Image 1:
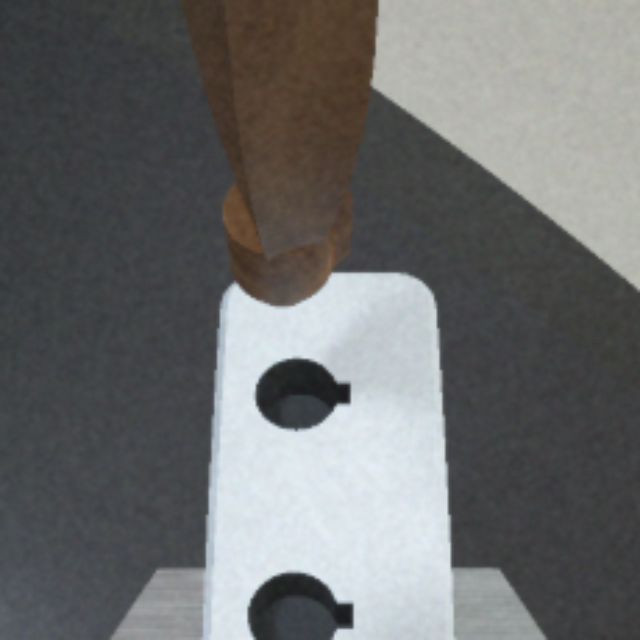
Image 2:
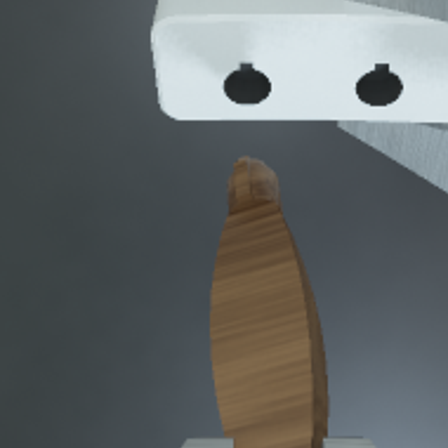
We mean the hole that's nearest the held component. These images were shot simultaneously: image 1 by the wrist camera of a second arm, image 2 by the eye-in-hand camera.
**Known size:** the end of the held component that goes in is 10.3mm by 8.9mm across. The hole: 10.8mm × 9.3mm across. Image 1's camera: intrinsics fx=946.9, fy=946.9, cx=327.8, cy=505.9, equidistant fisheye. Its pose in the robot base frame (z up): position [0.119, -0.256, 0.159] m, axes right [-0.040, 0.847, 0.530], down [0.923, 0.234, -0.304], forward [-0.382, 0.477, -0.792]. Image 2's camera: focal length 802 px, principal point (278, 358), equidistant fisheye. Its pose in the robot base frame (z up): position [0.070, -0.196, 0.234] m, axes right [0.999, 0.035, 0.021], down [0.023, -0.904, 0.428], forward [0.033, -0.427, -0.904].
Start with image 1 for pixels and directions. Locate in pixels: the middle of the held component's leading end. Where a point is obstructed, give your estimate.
(283, 282)
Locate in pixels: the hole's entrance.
(296, 393)
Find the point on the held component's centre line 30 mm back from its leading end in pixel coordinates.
(268, 44)
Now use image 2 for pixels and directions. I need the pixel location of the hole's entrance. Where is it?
(247, 87)
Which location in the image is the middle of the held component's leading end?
(251, 169)
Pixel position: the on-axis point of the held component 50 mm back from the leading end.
(275, 423)
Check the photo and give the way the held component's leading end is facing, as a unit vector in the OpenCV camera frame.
[-0.09, -0.83, 0.55]
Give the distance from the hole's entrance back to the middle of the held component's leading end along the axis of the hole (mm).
23.0 mm
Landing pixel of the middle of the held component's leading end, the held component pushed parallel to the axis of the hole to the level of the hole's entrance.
(254, 89)
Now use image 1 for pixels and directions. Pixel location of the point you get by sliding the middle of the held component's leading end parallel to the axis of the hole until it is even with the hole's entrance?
(291, 404)
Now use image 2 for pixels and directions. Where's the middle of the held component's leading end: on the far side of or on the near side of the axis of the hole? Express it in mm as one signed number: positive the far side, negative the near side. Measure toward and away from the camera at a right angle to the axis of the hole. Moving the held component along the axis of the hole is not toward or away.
0.4
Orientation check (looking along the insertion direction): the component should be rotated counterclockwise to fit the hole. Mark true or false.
False
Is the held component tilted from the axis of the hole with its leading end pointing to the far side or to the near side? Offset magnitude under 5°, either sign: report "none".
none
